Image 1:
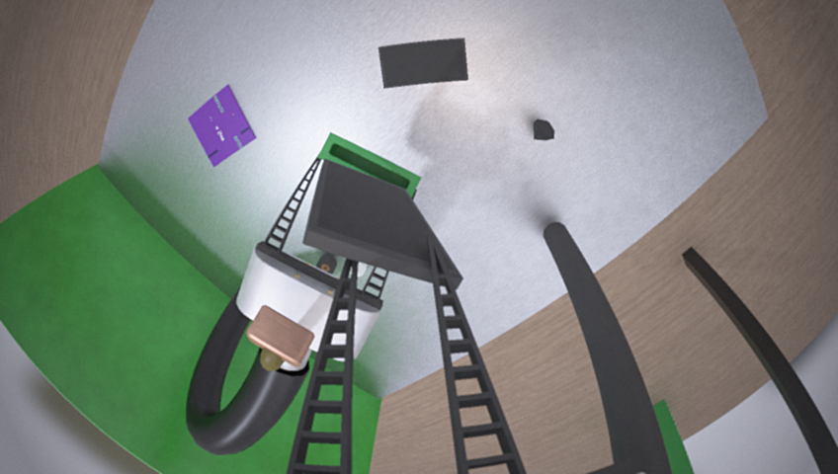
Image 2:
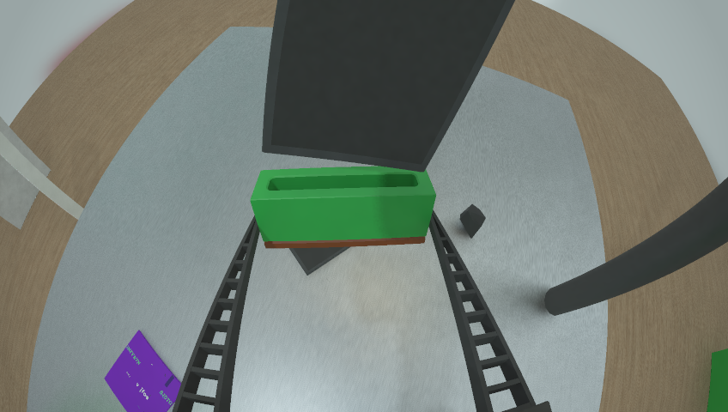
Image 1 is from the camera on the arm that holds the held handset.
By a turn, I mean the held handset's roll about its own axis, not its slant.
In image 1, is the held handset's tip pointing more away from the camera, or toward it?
away
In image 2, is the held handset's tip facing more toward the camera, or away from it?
away
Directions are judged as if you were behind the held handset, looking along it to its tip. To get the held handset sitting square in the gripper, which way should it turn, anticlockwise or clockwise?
anticlockwise
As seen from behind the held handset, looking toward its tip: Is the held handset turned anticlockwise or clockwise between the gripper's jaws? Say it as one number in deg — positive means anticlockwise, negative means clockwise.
-26
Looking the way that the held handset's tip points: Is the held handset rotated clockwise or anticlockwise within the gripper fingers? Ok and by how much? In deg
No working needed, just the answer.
26° clockwise
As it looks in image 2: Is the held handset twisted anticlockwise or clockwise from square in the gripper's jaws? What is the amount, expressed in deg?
26° clockwise
